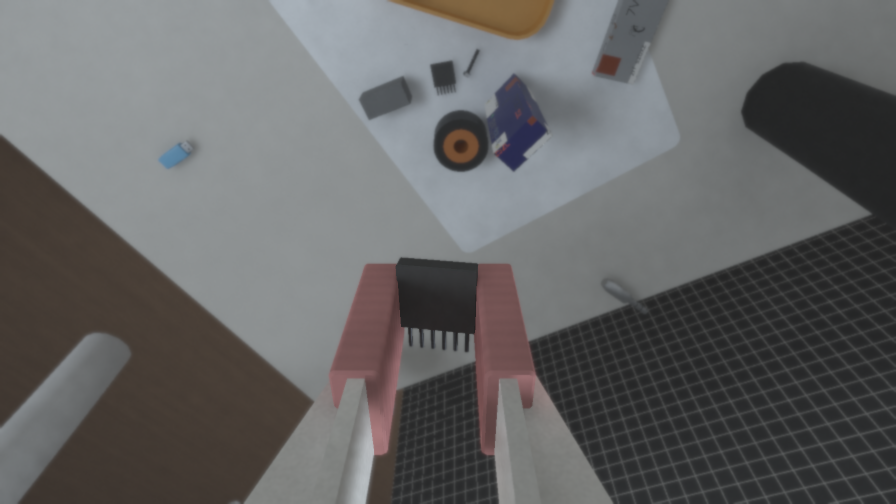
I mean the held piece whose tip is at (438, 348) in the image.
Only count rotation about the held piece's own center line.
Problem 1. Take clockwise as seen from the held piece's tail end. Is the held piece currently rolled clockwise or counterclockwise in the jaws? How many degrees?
Clockwise, 8.8 degrees
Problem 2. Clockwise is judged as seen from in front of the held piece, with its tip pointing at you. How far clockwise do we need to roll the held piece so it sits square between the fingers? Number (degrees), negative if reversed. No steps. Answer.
8.8
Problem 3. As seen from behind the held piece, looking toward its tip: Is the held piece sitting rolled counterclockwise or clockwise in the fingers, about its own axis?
Clockwise
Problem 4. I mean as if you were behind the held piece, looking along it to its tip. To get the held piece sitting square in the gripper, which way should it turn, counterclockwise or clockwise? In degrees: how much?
Counterclockwise, 8.8 degrees
